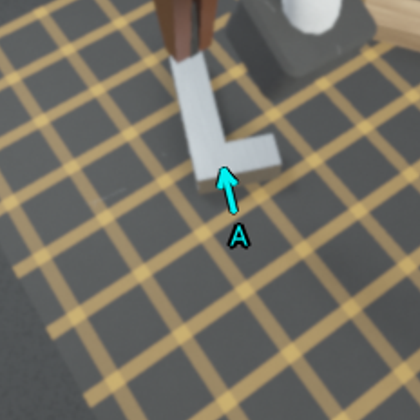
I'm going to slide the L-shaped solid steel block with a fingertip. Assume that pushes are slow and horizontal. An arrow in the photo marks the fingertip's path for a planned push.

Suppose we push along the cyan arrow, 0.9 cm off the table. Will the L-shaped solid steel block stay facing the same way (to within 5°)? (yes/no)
yes
